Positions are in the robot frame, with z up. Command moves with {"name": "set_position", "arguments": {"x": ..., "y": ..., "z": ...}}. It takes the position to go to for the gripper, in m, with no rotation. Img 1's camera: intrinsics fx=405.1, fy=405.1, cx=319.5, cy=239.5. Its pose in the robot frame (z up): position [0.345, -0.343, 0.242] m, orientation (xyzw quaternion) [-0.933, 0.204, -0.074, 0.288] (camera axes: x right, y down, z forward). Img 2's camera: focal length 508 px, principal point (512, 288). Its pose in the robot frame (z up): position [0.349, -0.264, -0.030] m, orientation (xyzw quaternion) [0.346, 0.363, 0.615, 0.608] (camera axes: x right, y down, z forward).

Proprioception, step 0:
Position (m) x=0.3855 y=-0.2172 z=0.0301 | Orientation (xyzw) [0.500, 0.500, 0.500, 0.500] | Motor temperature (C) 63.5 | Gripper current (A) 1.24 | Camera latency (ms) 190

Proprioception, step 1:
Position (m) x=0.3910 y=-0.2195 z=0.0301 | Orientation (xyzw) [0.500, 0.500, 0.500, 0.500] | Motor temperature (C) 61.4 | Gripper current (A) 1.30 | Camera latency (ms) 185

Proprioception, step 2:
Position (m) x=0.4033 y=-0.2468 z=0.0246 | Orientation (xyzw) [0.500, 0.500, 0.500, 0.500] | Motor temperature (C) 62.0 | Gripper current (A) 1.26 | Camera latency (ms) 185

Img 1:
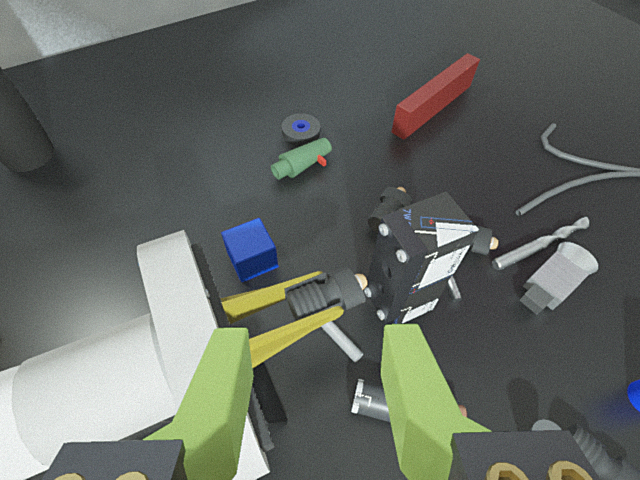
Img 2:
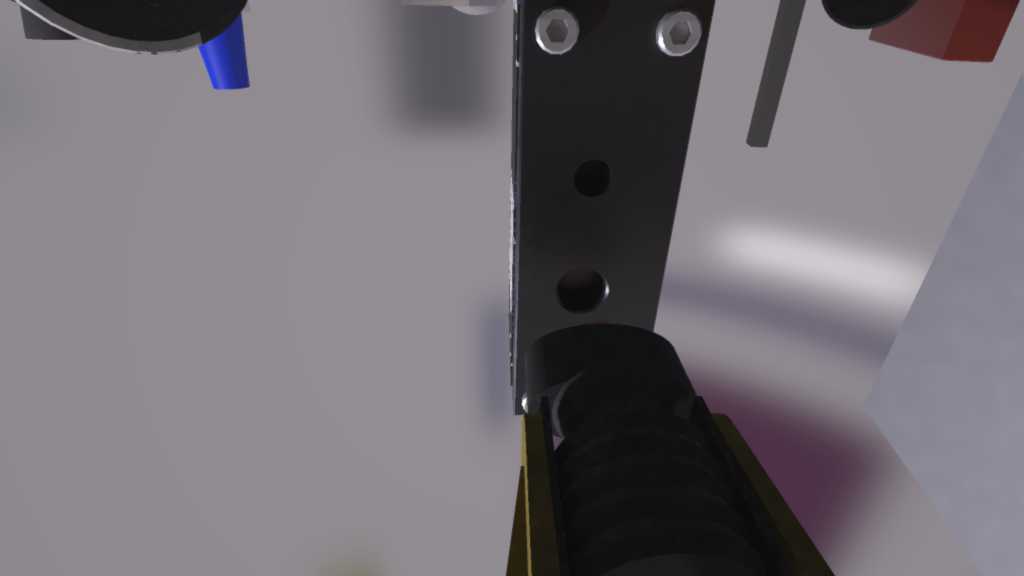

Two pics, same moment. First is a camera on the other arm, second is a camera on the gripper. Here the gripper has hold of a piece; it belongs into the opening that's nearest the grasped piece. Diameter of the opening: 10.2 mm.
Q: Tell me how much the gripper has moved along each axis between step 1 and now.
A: x=0.0123 y=-0.0273 z=-0.0055
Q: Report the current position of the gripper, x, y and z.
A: x=0.4033 y=-0.2468 z=0.0246
